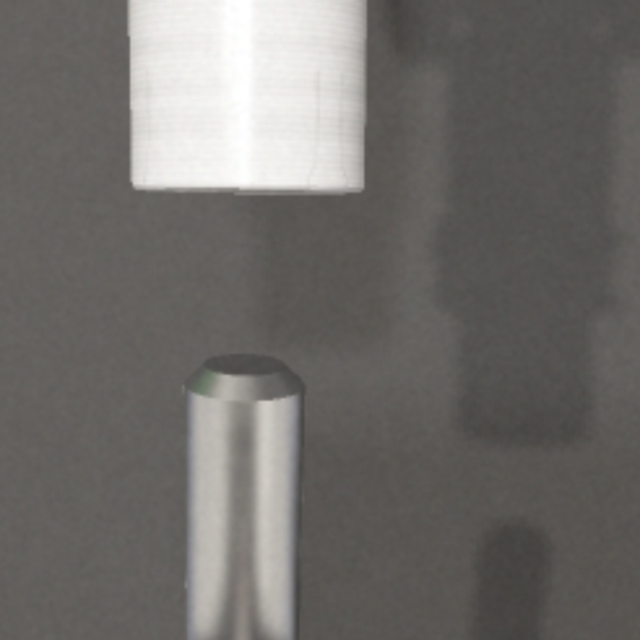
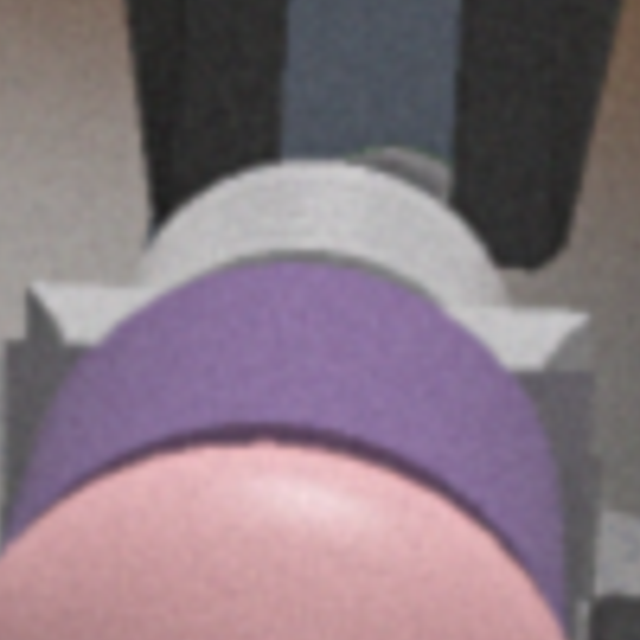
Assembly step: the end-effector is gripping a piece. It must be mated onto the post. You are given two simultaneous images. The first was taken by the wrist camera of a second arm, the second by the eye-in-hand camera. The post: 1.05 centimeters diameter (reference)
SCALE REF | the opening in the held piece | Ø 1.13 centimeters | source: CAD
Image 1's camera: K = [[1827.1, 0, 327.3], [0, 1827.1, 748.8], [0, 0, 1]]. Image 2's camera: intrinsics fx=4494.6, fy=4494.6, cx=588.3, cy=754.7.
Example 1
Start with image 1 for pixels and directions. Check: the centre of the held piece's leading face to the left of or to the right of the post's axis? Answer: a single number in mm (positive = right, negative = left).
0.2
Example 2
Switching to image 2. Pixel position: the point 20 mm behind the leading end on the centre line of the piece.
(300,475)
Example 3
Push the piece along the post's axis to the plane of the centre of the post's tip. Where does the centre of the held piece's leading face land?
(331,340)
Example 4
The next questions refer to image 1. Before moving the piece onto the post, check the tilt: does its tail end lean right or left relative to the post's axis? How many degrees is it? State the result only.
1 degree left
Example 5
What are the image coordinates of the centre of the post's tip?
(244,364)
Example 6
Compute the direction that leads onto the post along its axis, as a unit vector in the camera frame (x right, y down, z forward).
[-0.03, 0.89, 0.46]
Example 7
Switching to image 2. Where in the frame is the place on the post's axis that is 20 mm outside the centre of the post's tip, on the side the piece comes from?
(315,326)
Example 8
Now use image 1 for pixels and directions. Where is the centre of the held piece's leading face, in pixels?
(248,190)
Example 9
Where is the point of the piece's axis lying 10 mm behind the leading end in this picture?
(248,63)
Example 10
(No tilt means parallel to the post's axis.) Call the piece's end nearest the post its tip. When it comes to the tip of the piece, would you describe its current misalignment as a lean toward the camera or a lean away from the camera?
Toward
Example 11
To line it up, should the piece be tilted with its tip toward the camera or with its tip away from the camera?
Tilt it 12° with its tip away from the camera.
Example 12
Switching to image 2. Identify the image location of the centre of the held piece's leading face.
(317,357)
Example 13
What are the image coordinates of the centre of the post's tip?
(334,305)
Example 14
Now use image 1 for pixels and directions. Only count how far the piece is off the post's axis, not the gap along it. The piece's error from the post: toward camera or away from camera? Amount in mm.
Away from camera, 1.8 mm.
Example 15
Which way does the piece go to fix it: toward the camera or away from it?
Toward the camera, 1.8 mm.
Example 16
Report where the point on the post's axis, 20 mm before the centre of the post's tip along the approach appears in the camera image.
(246,122)
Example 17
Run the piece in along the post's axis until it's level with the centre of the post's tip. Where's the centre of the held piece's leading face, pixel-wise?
(246,359)
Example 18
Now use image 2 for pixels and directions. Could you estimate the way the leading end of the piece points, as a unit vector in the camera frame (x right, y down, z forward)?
[-0.02, -0.34, 0.94]
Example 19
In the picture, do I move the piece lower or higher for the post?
Move it higher in the picture.
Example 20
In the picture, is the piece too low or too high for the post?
It's too low in the picture.
